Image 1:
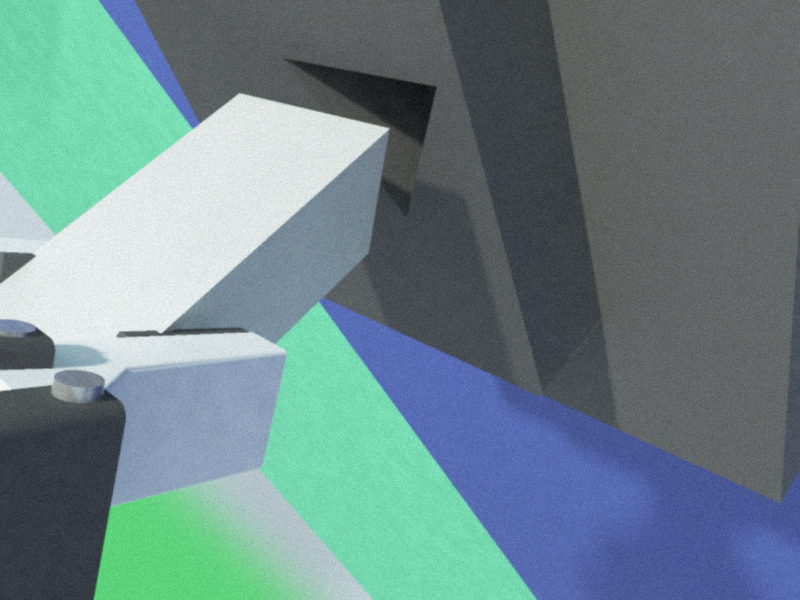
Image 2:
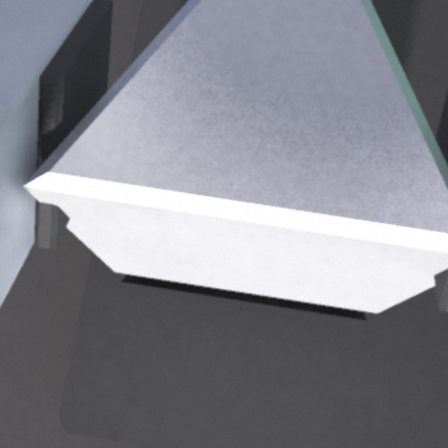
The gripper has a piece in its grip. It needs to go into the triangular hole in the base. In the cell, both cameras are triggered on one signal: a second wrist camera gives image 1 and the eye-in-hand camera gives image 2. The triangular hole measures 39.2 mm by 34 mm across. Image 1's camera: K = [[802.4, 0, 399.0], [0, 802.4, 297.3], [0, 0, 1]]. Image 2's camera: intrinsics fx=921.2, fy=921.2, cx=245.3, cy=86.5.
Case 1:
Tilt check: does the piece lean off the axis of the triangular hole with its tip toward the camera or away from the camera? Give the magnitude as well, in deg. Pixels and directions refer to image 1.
0°
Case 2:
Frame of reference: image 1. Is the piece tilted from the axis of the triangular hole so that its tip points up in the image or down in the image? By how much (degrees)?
0°
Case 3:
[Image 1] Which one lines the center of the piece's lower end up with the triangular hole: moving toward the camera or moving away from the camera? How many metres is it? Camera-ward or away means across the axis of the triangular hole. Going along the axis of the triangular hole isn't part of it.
0.0001 m toward
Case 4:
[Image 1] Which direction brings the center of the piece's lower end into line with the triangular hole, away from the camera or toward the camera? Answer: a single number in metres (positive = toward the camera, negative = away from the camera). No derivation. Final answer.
0.0001
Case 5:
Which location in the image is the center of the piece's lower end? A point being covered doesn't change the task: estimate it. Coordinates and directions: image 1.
[334, 158]
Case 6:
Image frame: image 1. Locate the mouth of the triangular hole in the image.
[372, 124]
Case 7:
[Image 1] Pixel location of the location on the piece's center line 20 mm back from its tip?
[256, 227]
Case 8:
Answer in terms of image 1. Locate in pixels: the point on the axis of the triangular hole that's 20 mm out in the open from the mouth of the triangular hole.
[298, 189]
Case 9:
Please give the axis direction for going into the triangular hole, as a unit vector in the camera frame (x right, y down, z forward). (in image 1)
[0.63, -0.65, 0.42]
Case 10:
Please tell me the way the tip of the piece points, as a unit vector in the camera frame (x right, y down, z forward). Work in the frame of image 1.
[0.63, -0.66, 0.42]
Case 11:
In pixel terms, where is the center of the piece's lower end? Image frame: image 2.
[256, 218]
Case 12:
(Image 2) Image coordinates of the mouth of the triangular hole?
[254, 230]
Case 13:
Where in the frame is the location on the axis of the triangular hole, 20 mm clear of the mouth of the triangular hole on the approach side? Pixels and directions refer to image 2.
[258, 207]
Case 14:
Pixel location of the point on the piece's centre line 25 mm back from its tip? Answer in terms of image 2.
[261, 184]
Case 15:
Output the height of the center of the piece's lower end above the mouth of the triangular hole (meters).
0.0106
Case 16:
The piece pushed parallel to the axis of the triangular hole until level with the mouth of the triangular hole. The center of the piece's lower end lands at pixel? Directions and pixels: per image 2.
[254, 229]
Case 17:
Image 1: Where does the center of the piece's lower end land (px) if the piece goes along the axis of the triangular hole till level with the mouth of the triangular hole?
[372, 125]
